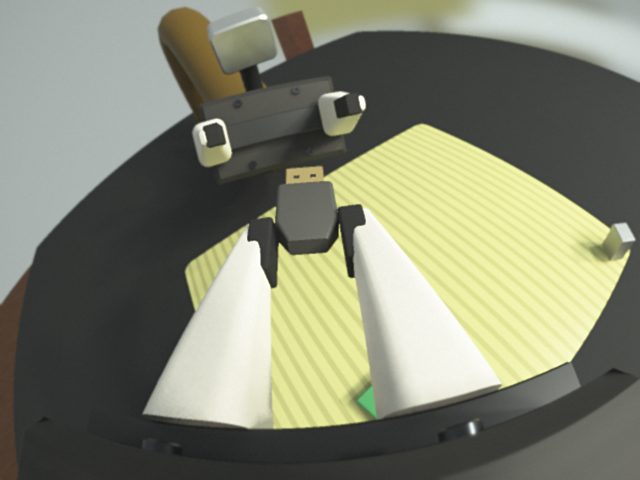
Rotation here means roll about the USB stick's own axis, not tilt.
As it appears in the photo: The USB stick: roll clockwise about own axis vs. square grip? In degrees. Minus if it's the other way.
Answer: 5
